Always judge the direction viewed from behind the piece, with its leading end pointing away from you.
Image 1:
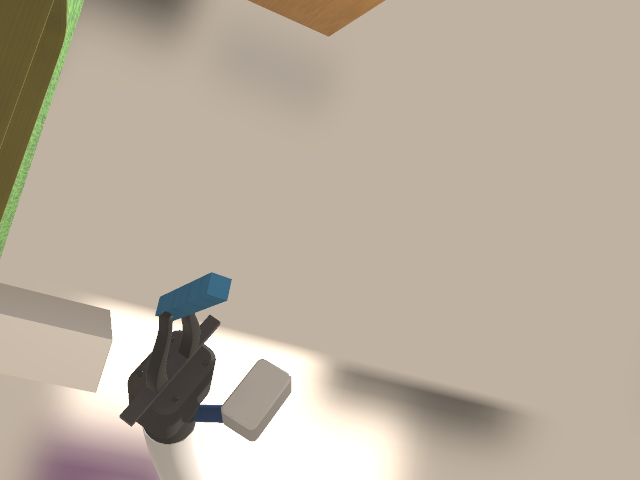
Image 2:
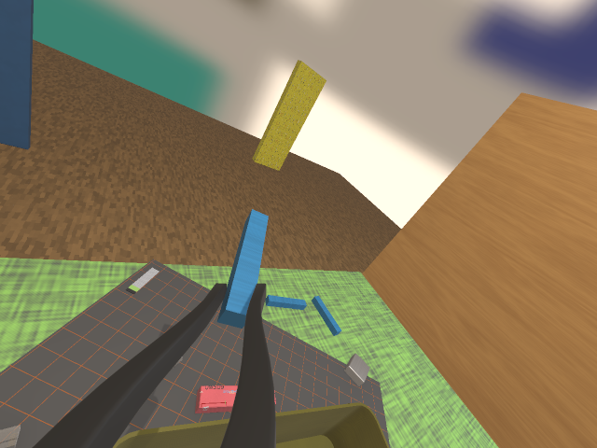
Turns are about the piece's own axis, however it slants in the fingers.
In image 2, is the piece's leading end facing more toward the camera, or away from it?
away
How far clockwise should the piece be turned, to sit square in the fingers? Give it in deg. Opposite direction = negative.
-29
